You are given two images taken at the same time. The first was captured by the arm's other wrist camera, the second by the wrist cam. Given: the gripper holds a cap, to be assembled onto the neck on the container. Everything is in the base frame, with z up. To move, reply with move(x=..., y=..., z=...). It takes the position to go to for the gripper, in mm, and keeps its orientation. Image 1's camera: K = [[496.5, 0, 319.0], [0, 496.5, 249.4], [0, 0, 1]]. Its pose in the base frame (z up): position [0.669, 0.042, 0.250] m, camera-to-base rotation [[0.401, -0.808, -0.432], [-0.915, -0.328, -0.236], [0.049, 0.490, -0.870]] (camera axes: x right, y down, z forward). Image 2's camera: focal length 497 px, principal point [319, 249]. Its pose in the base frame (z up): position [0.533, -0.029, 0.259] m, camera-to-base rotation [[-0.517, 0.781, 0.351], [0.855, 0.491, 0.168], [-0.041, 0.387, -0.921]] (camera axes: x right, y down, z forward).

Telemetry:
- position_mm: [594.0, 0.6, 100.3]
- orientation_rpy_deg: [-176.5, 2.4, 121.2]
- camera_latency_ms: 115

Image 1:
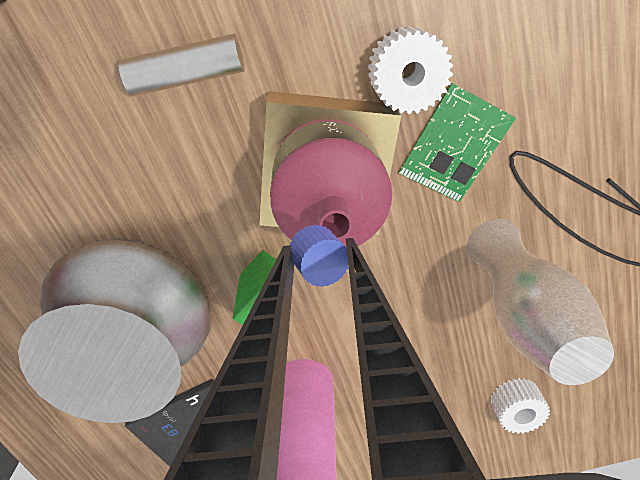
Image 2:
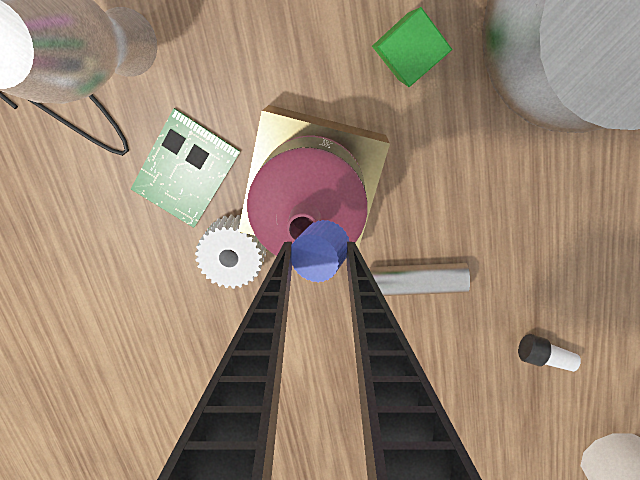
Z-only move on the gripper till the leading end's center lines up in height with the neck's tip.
move(x=594.0, y=0.6, z=86.1)
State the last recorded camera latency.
115 ms
